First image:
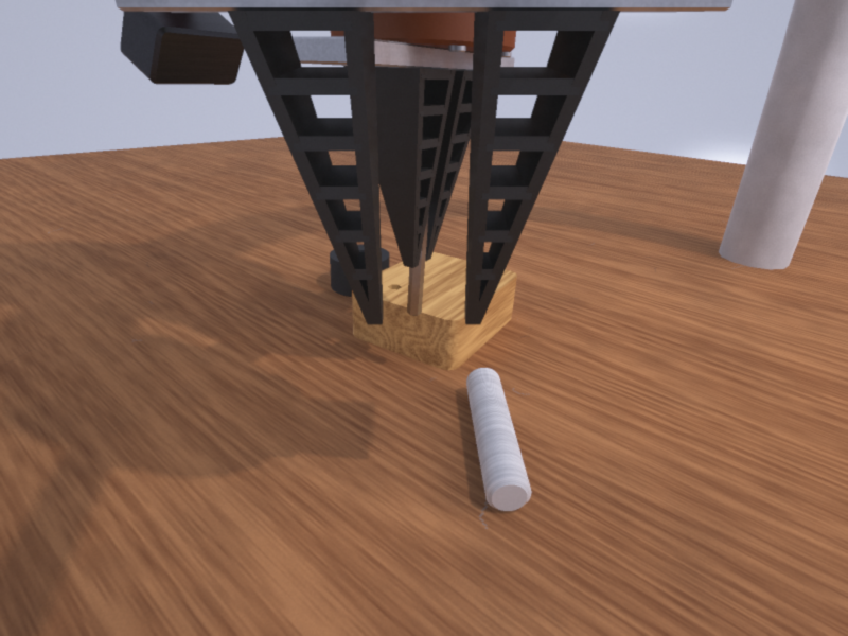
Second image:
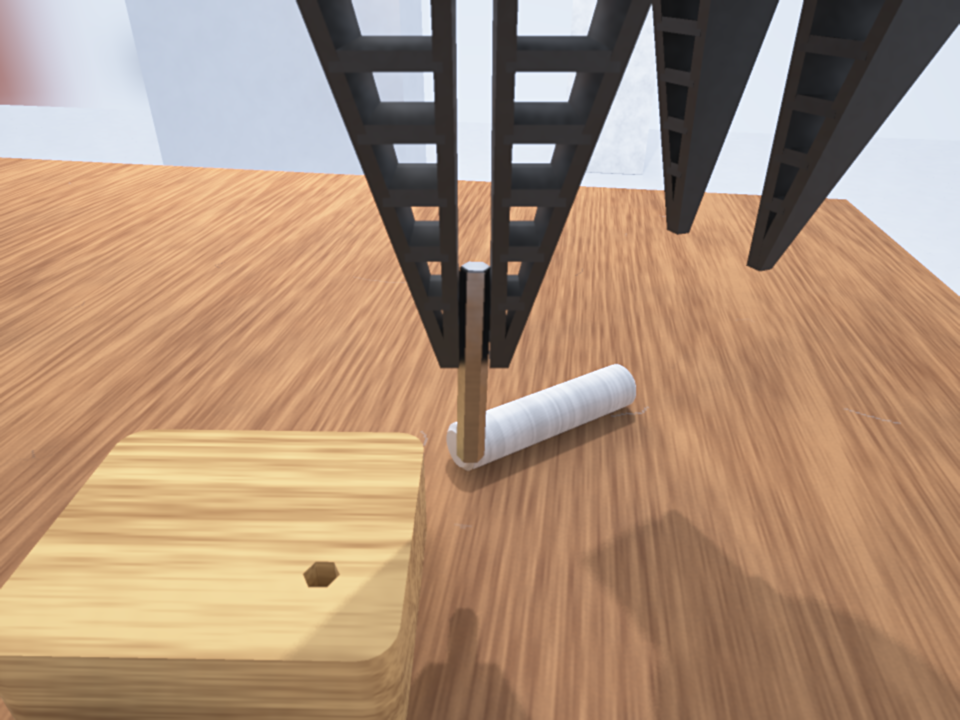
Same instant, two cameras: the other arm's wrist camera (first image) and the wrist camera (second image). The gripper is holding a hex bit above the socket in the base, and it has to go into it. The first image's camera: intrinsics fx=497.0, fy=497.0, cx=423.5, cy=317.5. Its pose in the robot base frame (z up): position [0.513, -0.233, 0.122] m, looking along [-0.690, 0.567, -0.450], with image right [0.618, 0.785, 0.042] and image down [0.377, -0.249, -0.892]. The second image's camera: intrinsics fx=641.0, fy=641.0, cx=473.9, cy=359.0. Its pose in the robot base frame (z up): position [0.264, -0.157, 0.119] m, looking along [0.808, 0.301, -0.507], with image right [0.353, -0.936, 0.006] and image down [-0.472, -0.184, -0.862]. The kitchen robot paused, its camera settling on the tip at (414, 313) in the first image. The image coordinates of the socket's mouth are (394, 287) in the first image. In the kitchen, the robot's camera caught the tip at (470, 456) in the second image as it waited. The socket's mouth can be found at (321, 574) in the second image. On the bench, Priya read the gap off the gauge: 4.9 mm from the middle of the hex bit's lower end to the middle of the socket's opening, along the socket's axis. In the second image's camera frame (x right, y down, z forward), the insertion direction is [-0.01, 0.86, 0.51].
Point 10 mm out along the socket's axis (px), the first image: (394, 267)
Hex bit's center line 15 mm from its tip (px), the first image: (416, 280)
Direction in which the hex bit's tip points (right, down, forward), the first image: [-0.07, 0.87, 0.48]
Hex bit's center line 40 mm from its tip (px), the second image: (475, 284)
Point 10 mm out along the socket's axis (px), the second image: (314, 534)
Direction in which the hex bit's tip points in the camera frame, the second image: [-0.03, 0.88, 0.47]
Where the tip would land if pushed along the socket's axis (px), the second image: (470, 473)
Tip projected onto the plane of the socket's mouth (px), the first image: (413, 323)

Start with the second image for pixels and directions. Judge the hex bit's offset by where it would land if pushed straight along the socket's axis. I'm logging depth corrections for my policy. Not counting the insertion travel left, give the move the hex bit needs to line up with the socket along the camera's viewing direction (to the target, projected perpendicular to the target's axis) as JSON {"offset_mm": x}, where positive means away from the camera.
{"offset_mm": -24.0}

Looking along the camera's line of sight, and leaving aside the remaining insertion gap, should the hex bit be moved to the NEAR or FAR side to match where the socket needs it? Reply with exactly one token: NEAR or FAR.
NEAR

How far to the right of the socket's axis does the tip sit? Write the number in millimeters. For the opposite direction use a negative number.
30.9

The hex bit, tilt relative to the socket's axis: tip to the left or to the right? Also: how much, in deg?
Left, 1°

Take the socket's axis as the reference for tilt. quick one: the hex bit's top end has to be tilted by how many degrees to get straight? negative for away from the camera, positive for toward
+2°
